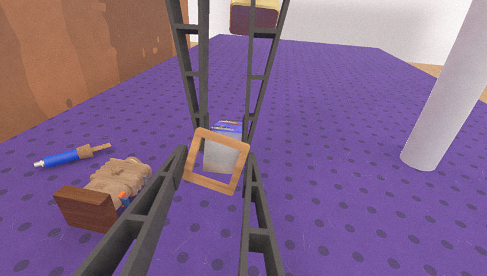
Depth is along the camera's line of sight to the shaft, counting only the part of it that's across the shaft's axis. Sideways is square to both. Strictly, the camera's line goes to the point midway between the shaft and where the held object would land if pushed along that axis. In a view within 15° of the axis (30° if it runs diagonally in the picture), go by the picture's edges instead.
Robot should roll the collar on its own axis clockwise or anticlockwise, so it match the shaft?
anticlockwise
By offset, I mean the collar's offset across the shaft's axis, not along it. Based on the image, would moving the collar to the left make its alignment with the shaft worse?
Yes
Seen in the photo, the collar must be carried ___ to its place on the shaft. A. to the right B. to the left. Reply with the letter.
A
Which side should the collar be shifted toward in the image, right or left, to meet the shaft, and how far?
Right, 1.8 mm
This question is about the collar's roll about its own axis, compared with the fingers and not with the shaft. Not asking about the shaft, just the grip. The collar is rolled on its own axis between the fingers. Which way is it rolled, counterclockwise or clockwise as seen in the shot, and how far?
Clockwise, 13°
